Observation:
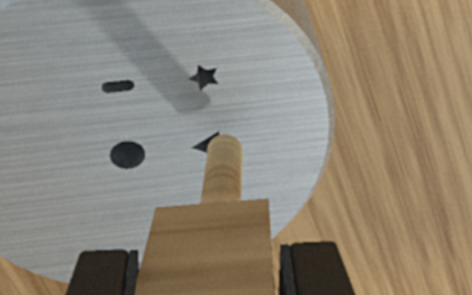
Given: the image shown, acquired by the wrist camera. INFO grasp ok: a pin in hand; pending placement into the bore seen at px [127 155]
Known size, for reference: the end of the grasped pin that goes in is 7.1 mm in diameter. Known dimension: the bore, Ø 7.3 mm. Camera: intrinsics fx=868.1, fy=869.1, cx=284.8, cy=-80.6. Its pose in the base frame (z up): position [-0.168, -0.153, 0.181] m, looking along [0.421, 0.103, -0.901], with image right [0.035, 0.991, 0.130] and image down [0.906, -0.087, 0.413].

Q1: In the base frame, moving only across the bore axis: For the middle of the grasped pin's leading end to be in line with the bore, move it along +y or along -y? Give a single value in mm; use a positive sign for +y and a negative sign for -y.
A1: -19.8
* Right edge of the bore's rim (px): (145, 154)
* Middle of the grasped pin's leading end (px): (225, 151)

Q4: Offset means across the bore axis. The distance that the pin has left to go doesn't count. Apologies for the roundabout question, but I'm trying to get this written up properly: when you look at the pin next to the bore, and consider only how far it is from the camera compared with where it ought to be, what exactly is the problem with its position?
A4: It's too close to the camera
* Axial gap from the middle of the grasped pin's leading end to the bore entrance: 5.8 mm

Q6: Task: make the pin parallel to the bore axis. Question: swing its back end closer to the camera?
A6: No

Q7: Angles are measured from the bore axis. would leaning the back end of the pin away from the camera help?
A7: yes

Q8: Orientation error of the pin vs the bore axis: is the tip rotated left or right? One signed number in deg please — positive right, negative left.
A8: 5.4
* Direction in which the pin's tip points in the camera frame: [-0.04, -0.09, 1.00]
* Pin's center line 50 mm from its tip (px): (214, 275)
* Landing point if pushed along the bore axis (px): (223, 132)
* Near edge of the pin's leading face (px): (225, 134)

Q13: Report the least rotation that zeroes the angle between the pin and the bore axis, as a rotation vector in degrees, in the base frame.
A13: [-4, 20, 0]
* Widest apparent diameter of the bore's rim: 36 px
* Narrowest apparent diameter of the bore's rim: 28 px

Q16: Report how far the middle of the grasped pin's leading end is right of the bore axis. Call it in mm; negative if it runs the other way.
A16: 19.6

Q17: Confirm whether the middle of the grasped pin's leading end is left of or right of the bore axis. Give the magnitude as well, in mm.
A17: Right, 19.6 mm

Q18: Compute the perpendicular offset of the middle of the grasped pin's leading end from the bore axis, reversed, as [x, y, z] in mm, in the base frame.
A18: [2.9, -19.8, 0.0]

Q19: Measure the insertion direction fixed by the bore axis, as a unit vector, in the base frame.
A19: [0.00, 0.00, -1.00]

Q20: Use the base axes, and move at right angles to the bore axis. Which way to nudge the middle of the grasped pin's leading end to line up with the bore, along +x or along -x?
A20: +x
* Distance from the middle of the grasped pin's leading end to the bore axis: 20.1 mm
